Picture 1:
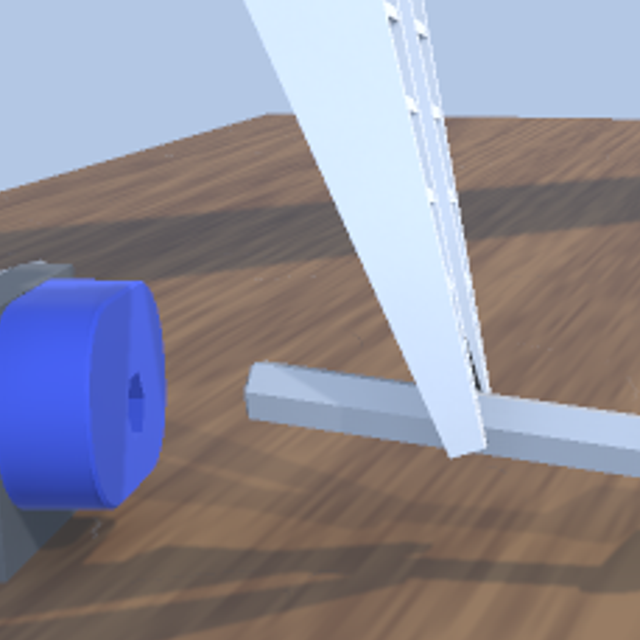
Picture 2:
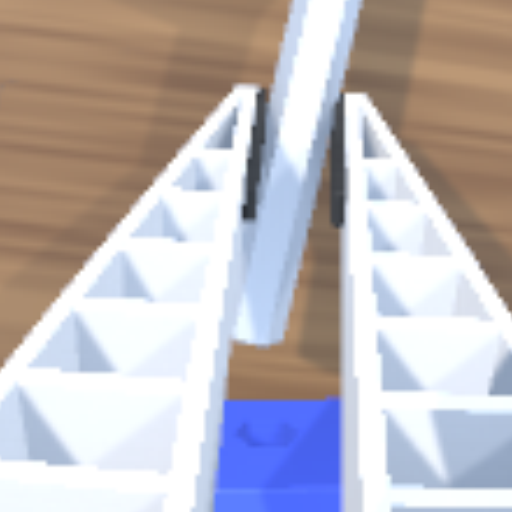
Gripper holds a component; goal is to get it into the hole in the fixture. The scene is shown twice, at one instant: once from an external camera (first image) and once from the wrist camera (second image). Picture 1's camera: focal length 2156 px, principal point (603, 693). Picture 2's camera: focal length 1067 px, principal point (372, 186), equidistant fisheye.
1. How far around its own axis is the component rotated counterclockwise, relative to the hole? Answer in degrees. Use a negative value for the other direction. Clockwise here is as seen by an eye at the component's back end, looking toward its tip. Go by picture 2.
-7.2
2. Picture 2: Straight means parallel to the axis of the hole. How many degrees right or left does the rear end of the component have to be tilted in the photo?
11.1° left.
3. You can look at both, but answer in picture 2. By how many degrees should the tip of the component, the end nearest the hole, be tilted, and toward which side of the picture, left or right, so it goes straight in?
11.1° to the right
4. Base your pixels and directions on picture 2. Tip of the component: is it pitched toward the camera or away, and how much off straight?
Toward, 6.2°
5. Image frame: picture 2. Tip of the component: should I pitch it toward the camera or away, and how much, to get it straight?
Away, 6.2°
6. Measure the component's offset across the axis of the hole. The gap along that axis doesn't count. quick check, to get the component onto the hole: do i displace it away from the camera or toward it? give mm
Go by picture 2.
away from the camera, 1.9 mm
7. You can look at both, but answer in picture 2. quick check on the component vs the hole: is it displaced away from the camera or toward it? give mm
toward the camera, 1.9 mm
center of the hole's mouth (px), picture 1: (136, 406)
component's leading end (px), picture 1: (254, 389)
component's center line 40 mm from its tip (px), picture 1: (570, 436)
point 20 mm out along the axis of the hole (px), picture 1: (300, 407)
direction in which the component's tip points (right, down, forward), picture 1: [-0.97, -0.16, 0.18]
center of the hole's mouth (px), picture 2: (266, 432)
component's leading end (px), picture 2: (250, 337)
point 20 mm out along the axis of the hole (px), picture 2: (269, 286)
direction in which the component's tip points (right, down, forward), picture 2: [-0.23, 0.97, 0.12]
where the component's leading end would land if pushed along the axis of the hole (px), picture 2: (249, 439)
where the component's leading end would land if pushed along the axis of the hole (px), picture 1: (139, 388)
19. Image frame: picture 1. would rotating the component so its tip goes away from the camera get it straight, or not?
no
